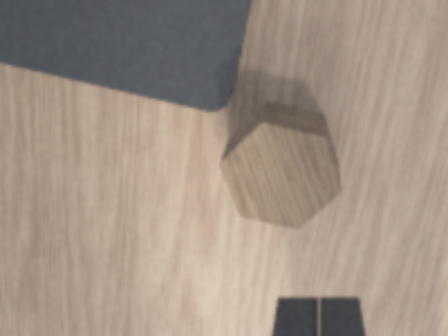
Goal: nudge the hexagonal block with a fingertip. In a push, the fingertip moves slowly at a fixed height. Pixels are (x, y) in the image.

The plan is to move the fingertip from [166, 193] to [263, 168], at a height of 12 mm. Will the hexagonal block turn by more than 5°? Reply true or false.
false
